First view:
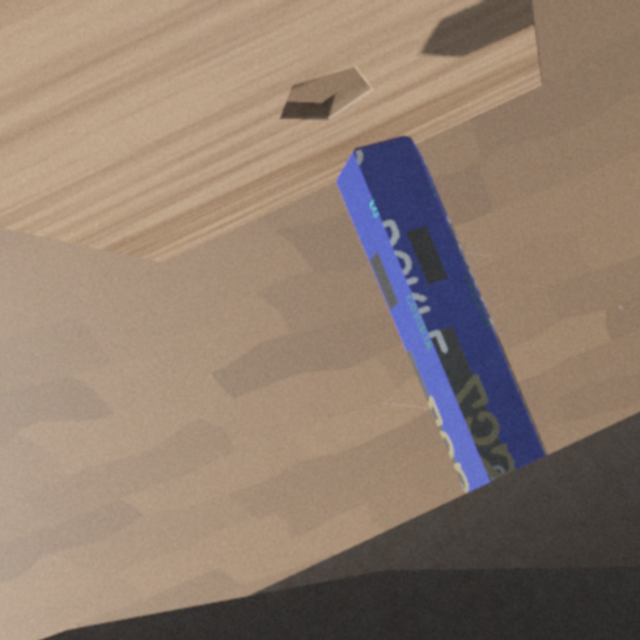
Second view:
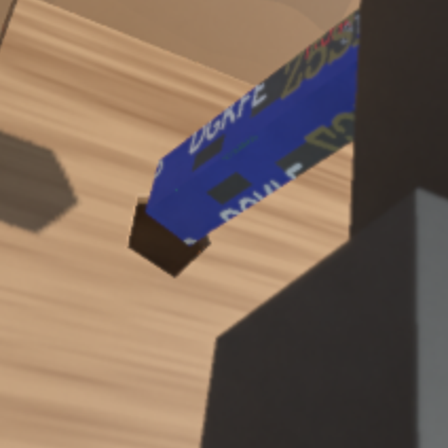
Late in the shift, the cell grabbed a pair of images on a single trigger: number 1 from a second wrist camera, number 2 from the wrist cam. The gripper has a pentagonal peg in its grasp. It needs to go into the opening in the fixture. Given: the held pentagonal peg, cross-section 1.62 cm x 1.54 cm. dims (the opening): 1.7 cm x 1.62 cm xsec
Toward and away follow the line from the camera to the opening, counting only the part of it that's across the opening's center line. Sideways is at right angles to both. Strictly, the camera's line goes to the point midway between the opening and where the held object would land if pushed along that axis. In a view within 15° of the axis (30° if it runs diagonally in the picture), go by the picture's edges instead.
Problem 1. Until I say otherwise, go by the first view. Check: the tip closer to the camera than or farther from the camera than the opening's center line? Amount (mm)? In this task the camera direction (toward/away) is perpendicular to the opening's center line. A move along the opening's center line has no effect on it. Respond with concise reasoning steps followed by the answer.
The first view: tip at (378, 156), opening at (326, 96)
The second view: tip at (183, 200), opening at (168, 230)
Let g be the gap along the axis, d the offset away from the first view's camera, and s the offset to the right in the first view
s ≈ 3.7 mm
In the first view it looks 11.8 mm out along the axis: 0.91 g + 0.41 d - 0.01 s = 11.8
In the second view it looks -2.4 mm across the axis (down is positive): -0.47 d - 0.88 s = -2.4
Solving: g = 13.8 mm, d = -1.8 mm
So: 1.8 mm closer
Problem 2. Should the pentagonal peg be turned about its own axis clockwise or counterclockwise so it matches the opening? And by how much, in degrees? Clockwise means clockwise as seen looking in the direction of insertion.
2° counterclockwise
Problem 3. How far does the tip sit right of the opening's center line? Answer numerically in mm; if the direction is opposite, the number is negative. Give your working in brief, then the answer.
Tip at (378, 156), opening at (326, 96)
Gap along the axis ≈ 13.8 mm
Pushed straight in, it lands at (344, 84)
Its miss has a component of 21.3 px right
Scale that way ≈ 5.74 px/mm
Offset = 21.3 / 5.74 = 3.7 mm
So: 3.7
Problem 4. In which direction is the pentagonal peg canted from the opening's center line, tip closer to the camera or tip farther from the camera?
farther
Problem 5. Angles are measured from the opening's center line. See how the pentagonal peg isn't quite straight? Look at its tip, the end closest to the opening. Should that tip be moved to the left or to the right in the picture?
Left
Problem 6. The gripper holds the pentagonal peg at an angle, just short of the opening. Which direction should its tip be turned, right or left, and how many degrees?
Left, 3 degrees
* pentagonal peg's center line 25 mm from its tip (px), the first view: (433, 287)
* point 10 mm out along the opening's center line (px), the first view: (351, 148)
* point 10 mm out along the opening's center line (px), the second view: (193, 209)
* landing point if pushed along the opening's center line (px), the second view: (148, 231)
